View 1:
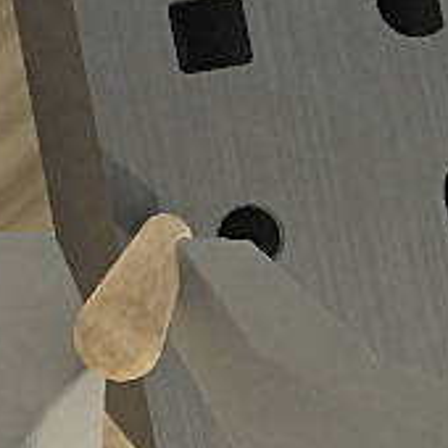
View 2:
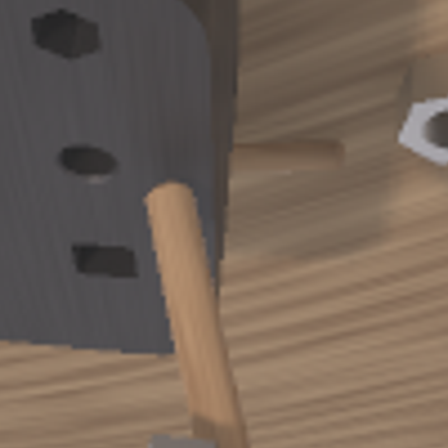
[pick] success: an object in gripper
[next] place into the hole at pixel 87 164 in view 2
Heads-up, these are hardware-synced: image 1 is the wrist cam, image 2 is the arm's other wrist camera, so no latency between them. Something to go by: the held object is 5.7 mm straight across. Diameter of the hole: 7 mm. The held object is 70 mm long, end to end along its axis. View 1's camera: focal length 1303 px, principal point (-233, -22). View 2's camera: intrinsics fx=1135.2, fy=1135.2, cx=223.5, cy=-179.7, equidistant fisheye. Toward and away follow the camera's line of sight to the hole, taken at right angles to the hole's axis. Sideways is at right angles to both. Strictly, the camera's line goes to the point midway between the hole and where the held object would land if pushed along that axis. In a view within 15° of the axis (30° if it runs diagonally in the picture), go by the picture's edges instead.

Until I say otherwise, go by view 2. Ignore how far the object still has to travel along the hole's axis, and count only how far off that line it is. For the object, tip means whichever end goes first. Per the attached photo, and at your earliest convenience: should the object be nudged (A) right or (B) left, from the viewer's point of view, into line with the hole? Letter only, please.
B
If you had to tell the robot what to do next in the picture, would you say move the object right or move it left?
I'd say move it left.
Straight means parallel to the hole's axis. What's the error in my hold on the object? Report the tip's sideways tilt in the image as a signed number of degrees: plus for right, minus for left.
-16°
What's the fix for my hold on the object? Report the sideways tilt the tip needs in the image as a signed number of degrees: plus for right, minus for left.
16°
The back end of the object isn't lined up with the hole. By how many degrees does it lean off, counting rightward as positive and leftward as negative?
+16°
